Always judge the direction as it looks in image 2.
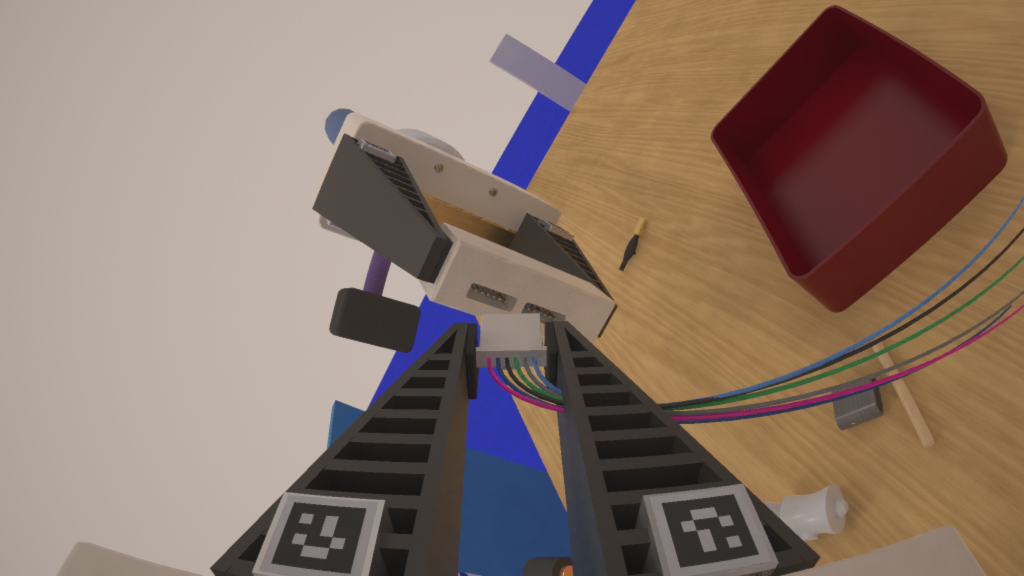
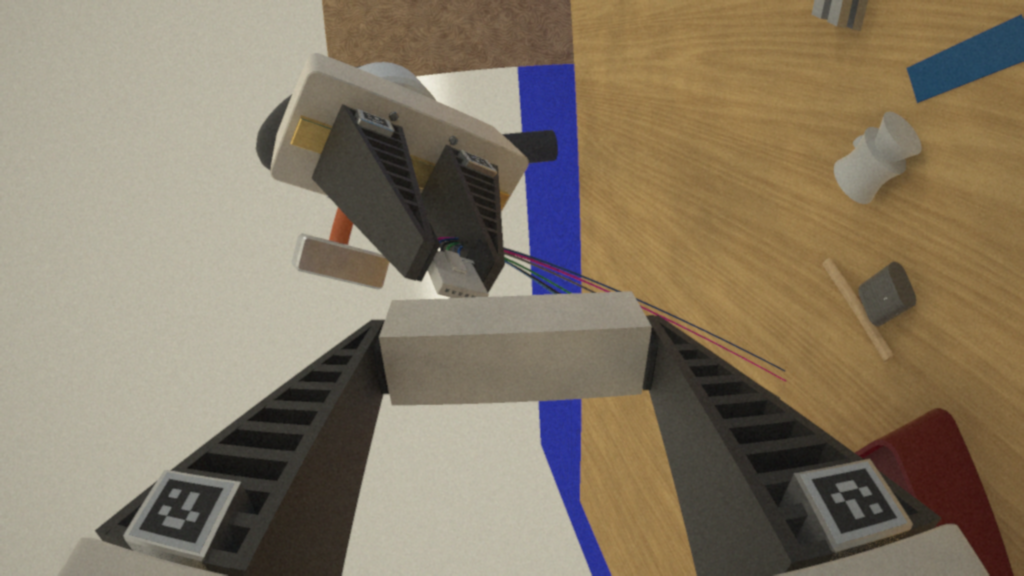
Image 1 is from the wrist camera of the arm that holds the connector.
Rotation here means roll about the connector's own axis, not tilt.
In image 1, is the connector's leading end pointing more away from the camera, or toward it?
Away
